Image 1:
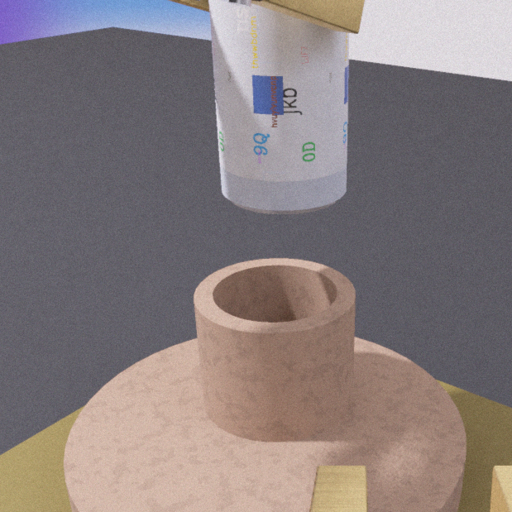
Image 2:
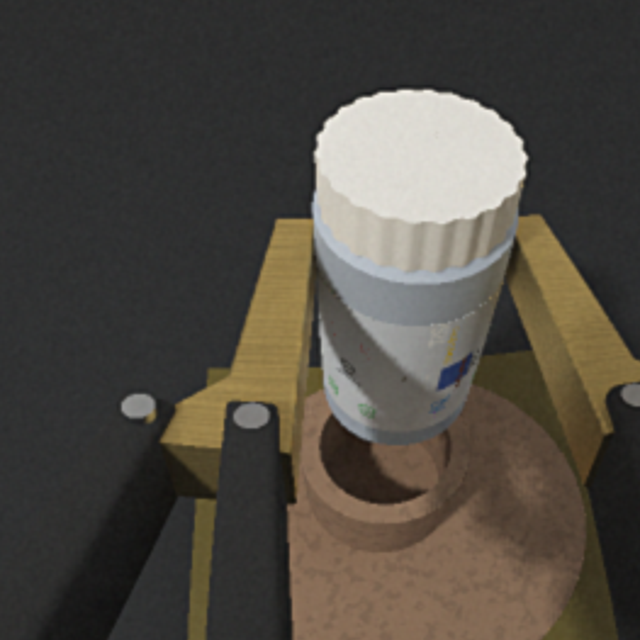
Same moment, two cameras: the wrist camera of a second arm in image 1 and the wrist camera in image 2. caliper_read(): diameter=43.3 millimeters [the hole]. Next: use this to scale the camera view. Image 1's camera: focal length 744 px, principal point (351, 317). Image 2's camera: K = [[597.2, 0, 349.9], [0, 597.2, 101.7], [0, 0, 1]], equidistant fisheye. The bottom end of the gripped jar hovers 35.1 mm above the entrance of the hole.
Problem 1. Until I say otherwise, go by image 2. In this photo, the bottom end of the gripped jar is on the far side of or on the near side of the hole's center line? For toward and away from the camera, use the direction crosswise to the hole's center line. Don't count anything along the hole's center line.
far side
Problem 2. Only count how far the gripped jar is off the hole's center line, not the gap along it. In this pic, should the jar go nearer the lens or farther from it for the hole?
Nearer
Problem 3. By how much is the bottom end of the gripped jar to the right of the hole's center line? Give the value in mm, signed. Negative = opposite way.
0.9
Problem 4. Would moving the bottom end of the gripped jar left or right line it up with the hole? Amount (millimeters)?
left, 0.9 mm
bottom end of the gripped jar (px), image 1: (284, 193)
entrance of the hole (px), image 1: (275, 291)
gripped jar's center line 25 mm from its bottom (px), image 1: (282, 117)
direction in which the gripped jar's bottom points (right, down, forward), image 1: [-0.02, 0.87, 0.49]
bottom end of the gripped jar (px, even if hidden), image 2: (396, 384)
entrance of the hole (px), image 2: (385, 444)
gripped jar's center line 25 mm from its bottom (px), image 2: (401, 338)
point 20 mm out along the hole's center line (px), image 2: (388, 419)
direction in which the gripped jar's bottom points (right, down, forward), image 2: [0.00, 0.83, 0.56]
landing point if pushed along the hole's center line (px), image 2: (389, 433)
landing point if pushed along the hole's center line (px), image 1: (286, 288)
